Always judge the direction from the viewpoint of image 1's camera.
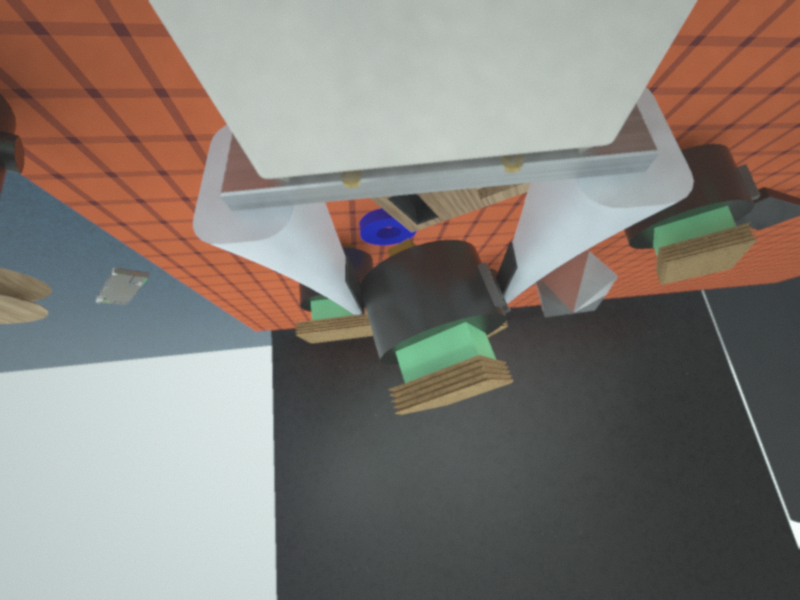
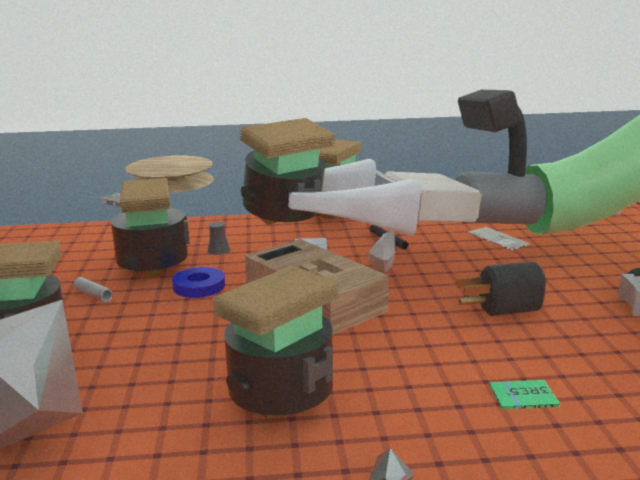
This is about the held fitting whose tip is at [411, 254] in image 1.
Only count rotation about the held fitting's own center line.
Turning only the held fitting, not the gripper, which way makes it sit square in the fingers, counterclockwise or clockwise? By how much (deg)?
clockwise, 22°

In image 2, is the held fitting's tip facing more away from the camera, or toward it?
away
